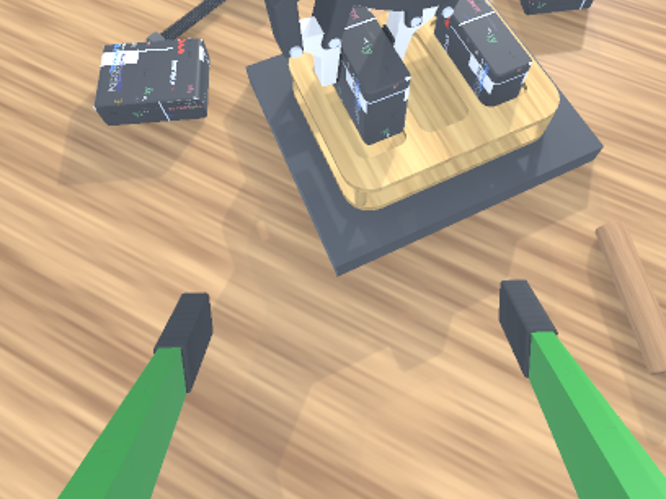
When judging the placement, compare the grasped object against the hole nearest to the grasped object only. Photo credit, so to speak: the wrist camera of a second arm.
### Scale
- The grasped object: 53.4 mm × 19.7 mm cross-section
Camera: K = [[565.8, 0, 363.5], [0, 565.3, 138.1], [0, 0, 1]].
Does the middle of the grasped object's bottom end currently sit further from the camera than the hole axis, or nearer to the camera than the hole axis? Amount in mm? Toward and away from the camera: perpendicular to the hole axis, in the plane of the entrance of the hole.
Further, 1.1 mm

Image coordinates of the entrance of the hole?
(357, 101)

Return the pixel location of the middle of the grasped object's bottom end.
(360, 94)

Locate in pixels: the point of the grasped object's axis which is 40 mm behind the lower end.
(360, 37)

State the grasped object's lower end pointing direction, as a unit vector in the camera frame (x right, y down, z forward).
[0.00, 0.50, 0.86]

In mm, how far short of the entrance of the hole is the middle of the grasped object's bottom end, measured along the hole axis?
4.7 mm

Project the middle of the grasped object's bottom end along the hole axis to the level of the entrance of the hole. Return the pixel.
(360, 99)
